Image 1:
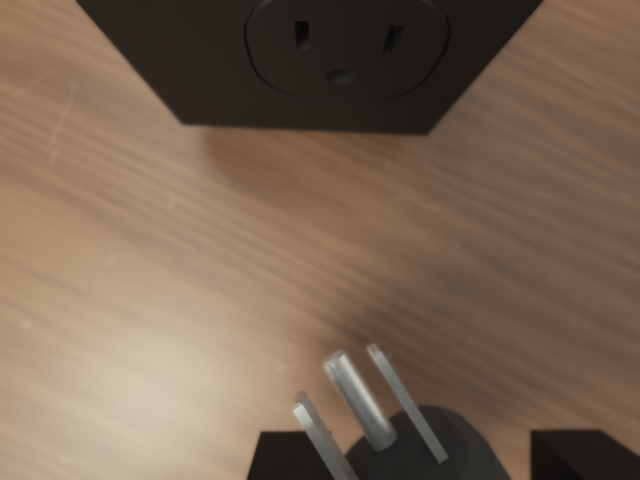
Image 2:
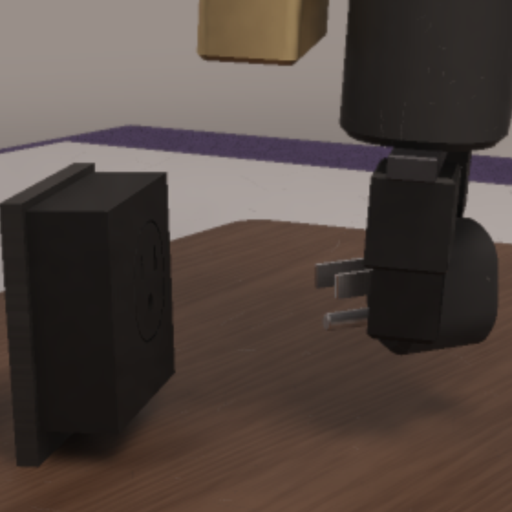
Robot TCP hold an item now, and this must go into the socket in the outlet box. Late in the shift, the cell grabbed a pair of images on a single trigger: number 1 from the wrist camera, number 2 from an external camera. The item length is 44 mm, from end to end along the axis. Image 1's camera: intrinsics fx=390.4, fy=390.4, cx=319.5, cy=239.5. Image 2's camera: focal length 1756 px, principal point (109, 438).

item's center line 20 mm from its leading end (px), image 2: (395, 291)
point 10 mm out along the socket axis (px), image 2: (185, 282)
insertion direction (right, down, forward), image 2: [-0.96, -0.04, 0.29]
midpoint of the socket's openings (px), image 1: (344, 58)
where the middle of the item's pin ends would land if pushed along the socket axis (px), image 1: (342, 72)
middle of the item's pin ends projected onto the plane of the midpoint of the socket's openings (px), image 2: (150, 297)
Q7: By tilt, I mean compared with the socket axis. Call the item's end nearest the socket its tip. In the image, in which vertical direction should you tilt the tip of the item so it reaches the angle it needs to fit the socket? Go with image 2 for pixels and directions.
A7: Up
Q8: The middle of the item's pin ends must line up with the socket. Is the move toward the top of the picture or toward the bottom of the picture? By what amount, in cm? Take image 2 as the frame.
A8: 0.42 cm up
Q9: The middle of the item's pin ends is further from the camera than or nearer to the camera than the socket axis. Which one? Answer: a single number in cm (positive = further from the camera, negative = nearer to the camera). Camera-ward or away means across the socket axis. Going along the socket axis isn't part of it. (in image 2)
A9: +0.12
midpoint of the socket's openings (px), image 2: (149, 281)
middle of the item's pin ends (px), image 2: (325, 300)
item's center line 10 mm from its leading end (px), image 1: (368, 420)
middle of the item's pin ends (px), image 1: (333, 364)
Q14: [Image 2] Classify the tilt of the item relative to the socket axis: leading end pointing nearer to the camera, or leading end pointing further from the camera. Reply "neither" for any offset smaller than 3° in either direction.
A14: nearer
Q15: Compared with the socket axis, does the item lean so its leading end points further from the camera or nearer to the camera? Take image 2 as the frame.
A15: nearer
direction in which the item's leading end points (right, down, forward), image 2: [-0.95, 0.15, -0.27]
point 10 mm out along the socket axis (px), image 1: (342, 121)
